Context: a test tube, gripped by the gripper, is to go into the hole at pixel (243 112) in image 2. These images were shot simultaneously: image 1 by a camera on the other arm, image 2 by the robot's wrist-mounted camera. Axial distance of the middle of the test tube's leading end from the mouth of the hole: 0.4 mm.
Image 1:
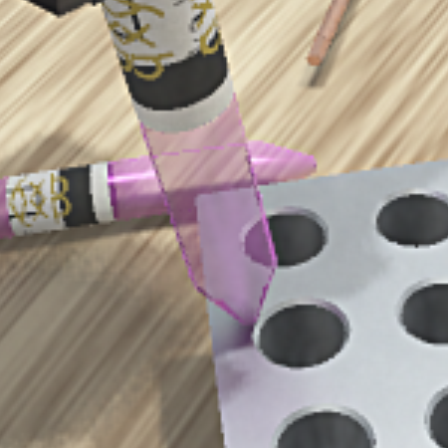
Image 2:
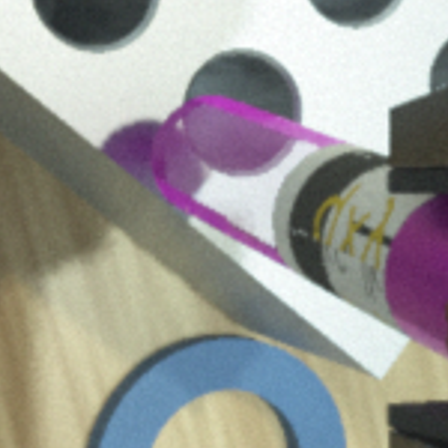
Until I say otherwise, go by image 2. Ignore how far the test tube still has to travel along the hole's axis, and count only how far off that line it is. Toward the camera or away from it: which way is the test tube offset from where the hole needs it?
Toward

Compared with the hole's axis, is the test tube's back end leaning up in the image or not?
No

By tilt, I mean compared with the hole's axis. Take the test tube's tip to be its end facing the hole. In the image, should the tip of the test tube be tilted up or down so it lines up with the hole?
down

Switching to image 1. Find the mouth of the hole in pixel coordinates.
(301, 332)

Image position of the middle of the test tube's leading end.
(248, 316)

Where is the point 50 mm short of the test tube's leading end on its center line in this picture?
(191, 125)

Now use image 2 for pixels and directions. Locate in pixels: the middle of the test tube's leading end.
(173, 139)

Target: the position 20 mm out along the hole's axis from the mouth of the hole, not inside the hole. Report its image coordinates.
(299, 116)

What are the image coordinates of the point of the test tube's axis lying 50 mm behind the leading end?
(317, 205)

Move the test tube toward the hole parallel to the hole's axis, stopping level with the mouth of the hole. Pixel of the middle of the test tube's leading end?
(172, 139)

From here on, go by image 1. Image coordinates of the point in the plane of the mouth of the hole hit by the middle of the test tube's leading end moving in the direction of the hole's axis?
(248, 317)

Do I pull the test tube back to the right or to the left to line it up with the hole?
right
